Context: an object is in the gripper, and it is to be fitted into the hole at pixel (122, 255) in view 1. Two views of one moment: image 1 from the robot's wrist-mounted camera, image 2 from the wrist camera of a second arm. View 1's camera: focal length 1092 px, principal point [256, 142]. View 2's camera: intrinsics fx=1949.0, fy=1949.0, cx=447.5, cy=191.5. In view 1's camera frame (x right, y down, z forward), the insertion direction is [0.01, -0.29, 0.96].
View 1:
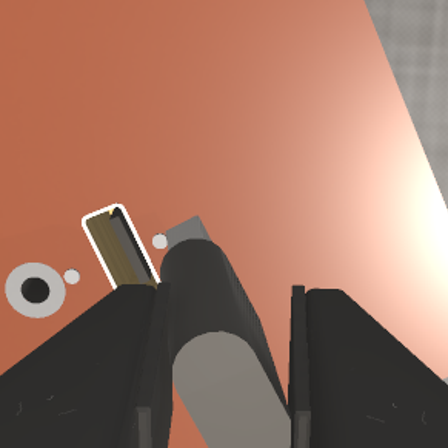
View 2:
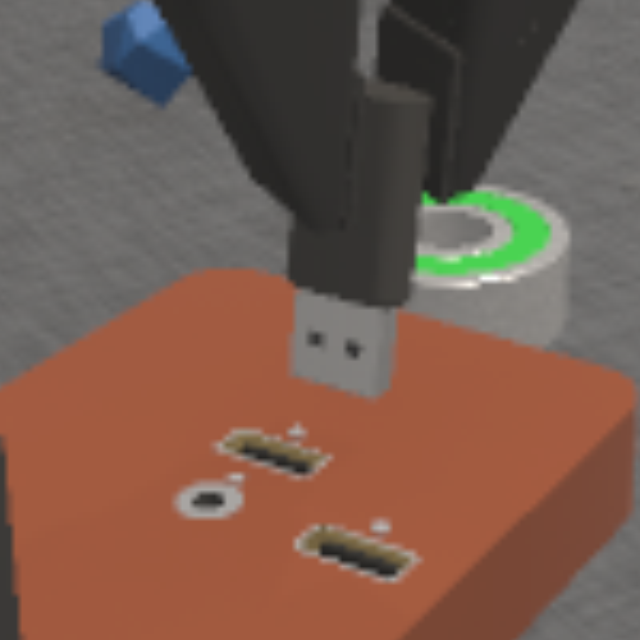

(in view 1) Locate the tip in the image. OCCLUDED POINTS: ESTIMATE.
[203, 263]
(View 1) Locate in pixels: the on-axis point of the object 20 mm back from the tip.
[218, 330]
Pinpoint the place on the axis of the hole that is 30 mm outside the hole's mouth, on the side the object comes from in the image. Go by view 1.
[84, 369]
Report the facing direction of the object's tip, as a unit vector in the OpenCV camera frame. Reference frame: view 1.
[-0.13, -0.25, 0.96]
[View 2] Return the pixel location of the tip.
[339, 382]
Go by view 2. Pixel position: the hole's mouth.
[272, 452]
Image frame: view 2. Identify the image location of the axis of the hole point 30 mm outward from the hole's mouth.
[265, 224]
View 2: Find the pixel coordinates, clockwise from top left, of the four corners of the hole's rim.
[217, 448], [241, 429], [327, 457], [303, 476]
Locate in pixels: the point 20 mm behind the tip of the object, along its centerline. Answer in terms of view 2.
[353, 227]
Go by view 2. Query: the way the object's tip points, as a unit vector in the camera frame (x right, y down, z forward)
[-0.10, 0.95, 0.29]
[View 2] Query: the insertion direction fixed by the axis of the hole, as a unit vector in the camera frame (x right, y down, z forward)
[-0.01, 0.92, 0.39]
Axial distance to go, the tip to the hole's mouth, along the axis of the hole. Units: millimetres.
5.6 mm
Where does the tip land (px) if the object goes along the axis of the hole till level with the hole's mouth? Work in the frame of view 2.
[340, 422]
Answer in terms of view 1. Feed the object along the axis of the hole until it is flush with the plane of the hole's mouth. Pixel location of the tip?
[205, 246]
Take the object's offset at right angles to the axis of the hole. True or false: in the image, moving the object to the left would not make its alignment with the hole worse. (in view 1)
True
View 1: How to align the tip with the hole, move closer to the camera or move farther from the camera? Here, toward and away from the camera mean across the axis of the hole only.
farther
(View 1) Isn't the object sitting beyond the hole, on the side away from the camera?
No
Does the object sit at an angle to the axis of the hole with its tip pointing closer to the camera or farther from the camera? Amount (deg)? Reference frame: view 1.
4.1 degrees farther
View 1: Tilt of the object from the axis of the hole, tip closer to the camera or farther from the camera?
farther
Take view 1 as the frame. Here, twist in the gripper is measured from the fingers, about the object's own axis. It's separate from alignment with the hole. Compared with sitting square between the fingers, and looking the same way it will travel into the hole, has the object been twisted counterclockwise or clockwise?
counterclockwise
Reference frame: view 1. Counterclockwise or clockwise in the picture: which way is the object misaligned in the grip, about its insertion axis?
counterclockwise
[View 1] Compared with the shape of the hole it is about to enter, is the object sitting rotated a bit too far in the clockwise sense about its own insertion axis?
No
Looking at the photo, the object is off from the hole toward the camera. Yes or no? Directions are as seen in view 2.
No
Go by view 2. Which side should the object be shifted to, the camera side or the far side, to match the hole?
The camera side, 6.8 mm.
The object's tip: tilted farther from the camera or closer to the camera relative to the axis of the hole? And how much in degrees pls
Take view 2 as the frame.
6.2 degrees closer
